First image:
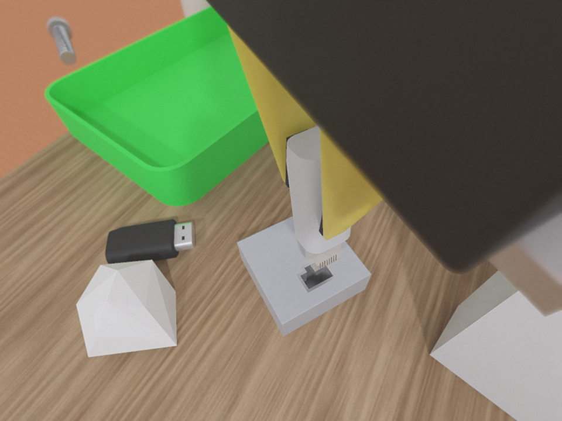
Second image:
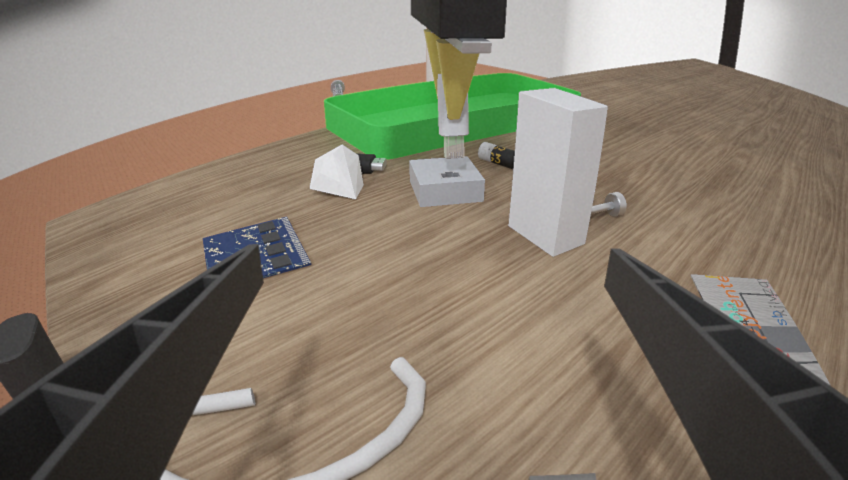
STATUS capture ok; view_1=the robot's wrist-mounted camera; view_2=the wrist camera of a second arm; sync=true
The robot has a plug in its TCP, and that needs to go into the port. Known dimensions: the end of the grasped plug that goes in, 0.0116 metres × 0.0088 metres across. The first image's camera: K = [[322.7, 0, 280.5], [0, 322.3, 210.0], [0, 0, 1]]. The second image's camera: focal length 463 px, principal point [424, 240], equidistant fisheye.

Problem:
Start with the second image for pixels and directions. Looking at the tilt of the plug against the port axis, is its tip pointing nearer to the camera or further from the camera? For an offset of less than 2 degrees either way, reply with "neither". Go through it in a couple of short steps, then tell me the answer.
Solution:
If it were straight, the plug would be seen about 69° from end-on
It's seen about 77° from end-on
Its tail end leans 77 - 69 = 8° further from the camera, so its tip points nearer to the camera
Answer: nearer

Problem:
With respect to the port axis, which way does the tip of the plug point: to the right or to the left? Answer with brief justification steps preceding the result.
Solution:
Tip at [454, 157]
20 mm back along its center line: [453, 126]
If it were straight, that would be at [454, 127]
The difference has a component of 1.3 px to the left
At about 1.6 px/mm, that's 1.3 / 1.6 = 0.8 mm
Its tail end leans asin(0.8 / 20) = 2° that way, so its tip points to the right
Answer: right

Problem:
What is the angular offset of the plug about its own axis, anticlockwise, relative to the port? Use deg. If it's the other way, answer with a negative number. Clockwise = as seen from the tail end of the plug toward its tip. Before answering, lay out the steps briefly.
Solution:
Across its tip, its midline runs from [445, 158] to [463, 156]
Matched to the port, that would run from [445, 158] to [463, 156]
So it's rolled about 0°
Answer: 0
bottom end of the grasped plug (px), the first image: [323, 259]
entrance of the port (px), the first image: [316, 275]
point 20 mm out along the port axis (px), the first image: [319, 251]
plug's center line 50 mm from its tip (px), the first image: [320, 151]
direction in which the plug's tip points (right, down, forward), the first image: [0.11, 0.70, 0.71]
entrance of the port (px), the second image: [450, 175]
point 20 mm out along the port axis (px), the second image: [451, 146]
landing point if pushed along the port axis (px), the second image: [453, 174]
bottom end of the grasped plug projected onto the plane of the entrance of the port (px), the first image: [321, 273]
